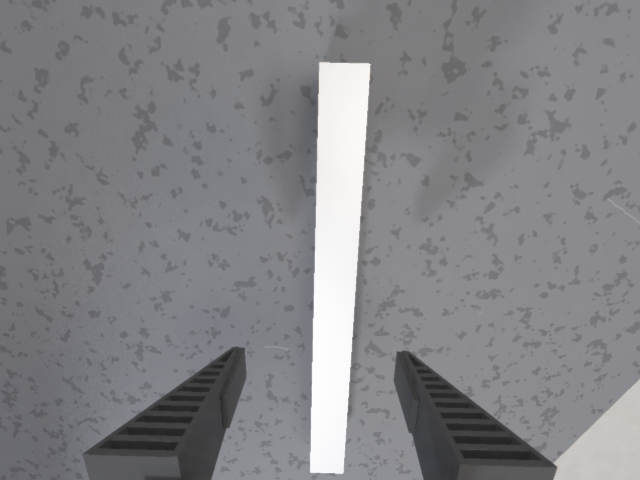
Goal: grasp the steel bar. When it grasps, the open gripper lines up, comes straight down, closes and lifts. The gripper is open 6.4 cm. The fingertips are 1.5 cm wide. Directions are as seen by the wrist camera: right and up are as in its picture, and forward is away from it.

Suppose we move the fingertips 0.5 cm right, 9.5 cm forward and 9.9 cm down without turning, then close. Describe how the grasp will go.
It swings in the fingers, since they grip too far from its center of mass.

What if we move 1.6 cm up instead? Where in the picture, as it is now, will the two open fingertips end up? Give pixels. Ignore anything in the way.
[246, 326] and [394, 329]

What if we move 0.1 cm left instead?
[242, 362] and [391, 365]
